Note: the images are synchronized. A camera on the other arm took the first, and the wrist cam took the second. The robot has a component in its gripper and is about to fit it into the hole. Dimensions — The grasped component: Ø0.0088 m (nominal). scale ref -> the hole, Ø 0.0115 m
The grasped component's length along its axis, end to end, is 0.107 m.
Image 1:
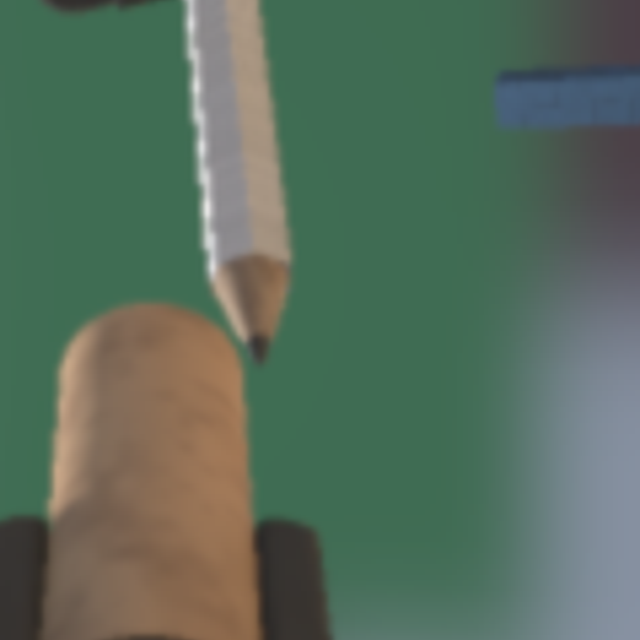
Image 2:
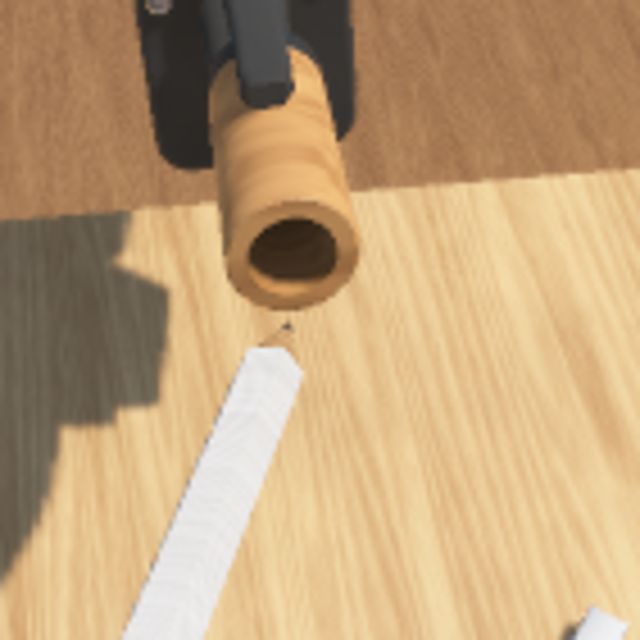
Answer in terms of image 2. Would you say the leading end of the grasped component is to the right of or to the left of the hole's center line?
left
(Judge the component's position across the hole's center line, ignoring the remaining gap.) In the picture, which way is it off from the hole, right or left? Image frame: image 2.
left
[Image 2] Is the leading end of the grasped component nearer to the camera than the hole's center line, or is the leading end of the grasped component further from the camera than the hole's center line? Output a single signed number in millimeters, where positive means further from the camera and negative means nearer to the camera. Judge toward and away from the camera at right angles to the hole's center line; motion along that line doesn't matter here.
10.4
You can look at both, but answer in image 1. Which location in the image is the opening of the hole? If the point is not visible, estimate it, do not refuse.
(151, 376)
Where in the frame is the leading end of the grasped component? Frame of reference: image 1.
(260, 364)
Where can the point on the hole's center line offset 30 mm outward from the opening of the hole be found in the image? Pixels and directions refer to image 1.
(152, 220)
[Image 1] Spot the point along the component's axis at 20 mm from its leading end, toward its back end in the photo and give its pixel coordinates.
(243, 210)
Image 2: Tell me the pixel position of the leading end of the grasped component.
(288, 325)
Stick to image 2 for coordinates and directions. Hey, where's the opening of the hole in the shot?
(292, 256)
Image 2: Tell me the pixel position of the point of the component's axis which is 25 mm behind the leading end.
(241, 439)
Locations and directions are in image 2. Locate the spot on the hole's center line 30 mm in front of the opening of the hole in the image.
(316, 400)
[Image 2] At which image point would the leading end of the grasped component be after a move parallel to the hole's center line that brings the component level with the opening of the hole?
(288, 324)
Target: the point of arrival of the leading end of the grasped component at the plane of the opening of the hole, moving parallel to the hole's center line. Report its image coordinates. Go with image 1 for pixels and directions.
(260, 366)
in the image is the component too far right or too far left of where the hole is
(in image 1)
too far right
